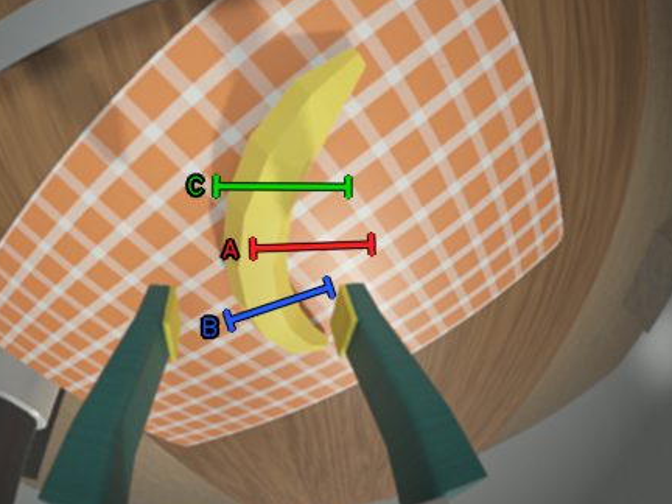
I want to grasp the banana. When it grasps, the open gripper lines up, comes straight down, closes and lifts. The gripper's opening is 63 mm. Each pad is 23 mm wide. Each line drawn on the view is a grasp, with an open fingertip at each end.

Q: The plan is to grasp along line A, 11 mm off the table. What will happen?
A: A finger hits the banana on the way in.
